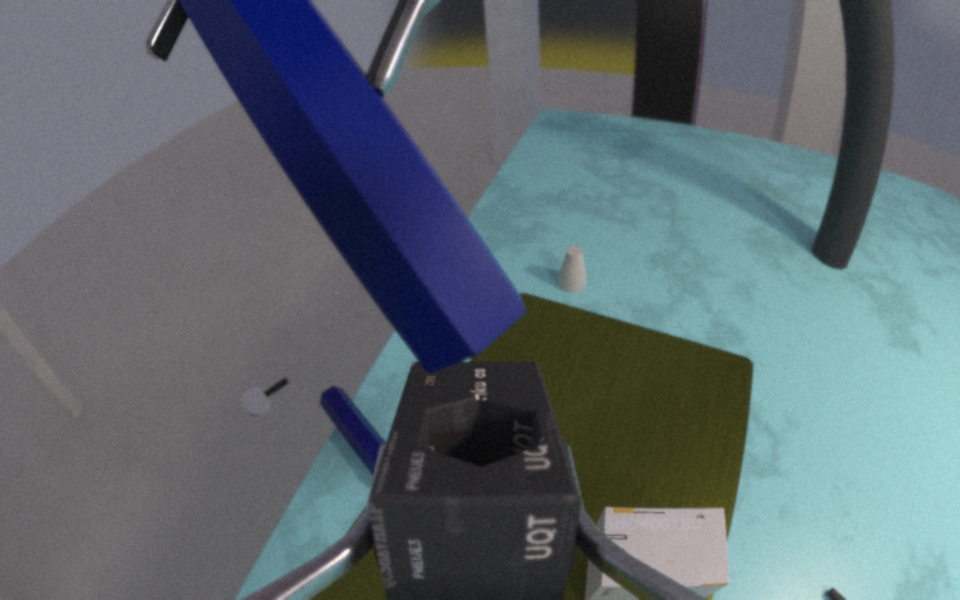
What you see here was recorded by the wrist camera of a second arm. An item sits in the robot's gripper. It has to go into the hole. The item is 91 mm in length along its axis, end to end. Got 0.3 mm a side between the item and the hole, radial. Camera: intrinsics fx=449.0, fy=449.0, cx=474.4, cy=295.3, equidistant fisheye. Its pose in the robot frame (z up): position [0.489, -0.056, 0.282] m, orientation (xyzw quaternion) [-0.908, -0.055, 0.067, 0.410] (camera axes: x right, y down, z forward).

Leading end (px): (477, 334)
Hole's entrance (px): (480, 426)
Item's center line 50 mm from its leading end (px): (314, 101)
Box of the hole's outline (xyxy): [421, 398, 539, 462]
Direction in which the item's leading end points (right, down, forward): [0.56, 0.81, 0.17]
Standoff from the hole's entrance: 15.7 mm
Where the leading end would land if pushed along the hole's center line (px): (477, 412)
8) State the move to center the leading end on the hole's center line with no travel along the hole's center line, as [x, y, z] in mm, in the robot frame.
[1.4, -4.4, 2.2]
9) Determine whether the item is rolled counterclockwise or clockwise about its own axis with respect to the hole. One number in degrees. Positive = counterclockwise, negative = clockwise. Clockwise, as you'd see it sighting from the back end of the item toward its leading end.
0.0
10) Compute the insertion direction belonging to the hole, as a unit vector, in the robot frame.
[0.00, -0.44, -0.90]
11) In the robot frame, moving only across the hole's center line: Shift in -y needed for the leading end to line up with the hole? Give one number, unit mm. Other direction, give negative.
4.4
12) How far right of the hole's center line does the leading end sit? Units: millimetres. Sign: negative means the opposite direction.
-0.6
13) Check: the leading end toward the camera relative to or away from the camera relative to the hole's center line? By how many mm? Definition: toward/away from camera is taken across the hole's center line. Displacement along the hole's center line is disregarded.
Away, 5.0 mm
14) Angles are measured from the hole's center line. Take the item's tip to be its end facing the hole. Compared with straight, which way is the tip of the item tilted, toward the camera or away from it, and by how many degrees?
Toward the camera, 2.4°
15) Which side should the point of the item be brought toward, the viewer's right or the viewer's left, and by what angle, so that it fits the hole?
The viewer's left, 34.4°
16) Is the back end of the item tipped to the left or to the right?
left
